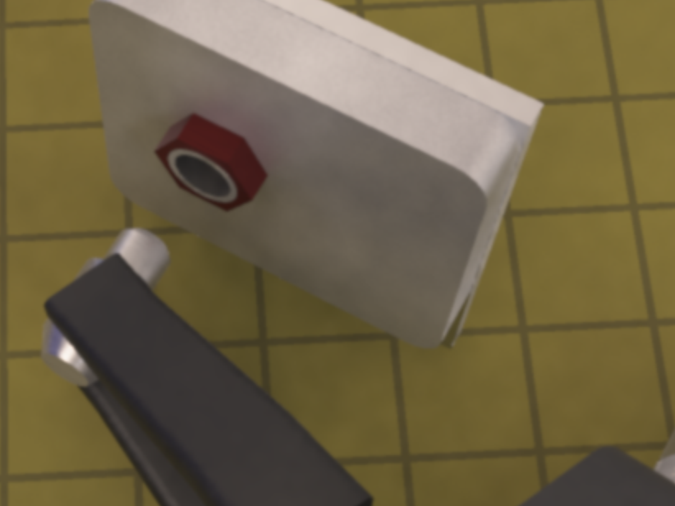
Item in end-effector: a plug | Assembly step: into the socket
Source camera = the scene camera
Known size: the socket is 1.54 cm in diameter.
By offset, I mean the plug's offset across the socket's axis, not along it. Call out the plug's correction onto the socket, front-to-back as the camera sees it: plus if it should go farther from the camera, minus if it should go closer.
-27.5 mm
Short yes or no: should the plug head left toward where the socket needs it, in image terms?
No
